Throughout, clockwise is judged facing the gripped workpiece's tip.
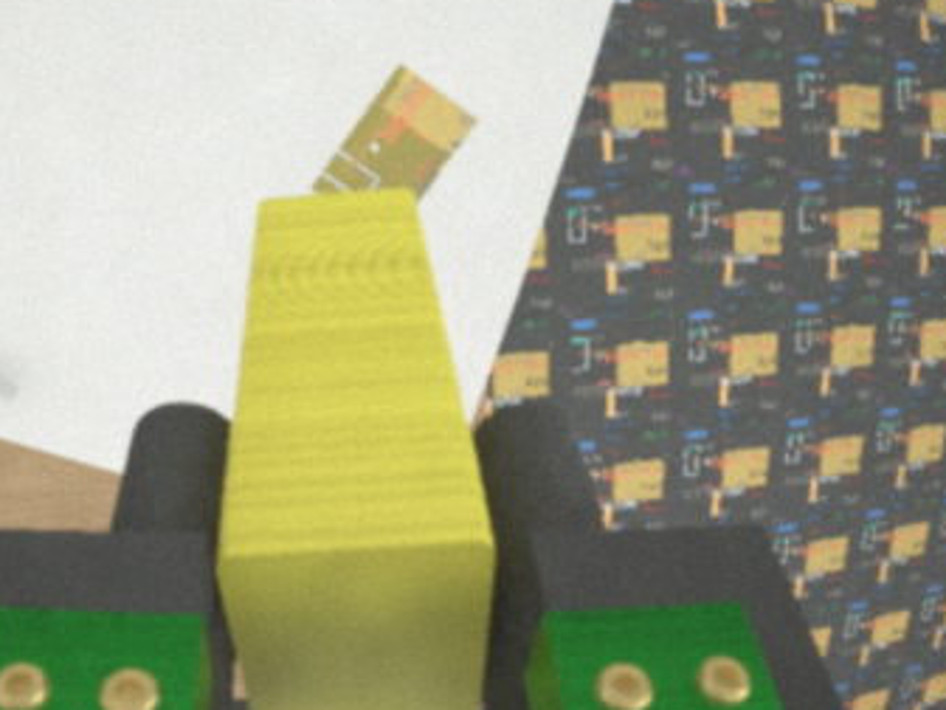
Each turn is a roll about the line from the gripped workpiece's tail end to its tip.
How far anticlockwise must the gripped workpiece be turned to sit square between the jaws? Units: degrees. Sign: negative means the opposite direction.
5
